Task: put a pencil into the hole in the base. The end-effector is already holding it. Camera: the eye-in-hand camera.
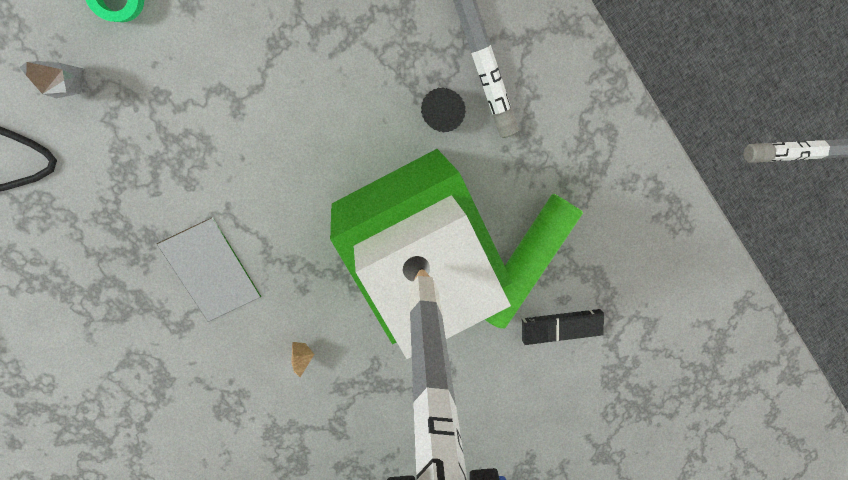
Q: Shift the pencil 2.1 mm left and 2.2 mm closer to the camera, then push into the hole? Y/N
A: No. That move goes the wrong way. Swing the pencil's back end 6° right, pivoting on its leading end. Move the pencil 2.1 mm left and 2.2 mm farther from the camera. Then slide it straight in.

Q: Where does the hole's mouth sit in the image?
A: [416, 269]

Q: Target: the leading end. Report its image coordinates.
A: [421, 268]

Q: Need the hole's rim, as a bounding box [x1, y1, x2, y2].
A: [402, 256, 430, 281]

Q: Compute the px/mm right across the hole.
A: 2.4

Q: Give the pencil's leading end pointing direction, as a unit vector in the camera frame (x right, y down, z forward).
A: [-0.04, -0.33, 0.94]

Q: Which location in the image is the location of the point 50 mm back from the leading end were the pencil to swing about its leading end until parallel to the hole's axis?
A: [442, 324]

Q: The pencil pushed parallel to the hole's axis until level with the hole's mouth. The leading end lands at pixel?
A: [419, 262]

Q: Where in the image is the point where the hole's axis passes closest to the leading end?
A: [418, 275]

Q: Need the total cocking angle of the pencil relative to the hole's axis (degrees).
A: 6°
